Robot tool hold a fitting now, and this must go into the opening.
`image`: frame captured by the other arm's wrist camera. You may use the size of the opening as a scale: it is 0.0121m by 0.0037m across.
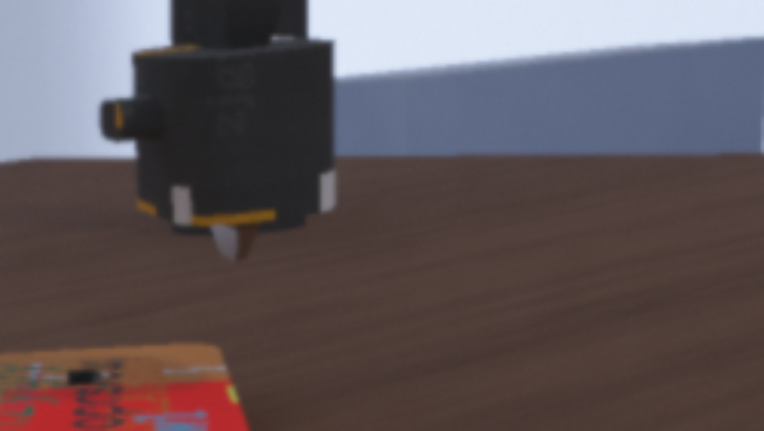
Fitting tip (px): (233, 257)
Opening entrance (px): (81, 376)
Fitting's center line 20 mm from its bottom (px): (231, 135)
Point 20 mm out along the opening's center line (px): (75, 265)
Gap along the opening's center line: 20.9 mm
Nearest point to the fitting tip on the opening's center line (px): (75, 260)
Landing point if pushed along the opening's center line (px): (236, 379)
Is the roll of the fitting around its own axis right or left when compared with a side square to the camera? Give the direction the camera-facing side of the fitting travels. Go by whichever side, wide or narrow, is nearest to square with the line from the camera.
Right
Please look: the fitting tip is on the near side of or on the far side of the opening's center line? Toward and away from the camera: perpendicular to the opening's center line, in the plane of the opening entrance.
Near side
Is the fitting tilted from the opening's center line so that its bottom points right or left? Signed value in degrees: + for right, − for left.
0
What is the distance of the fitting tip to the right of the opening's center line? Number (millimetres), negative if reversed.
26.6
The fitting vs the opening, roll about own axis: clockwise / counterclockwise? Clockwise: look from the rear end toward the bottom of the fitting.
Counterclockwise
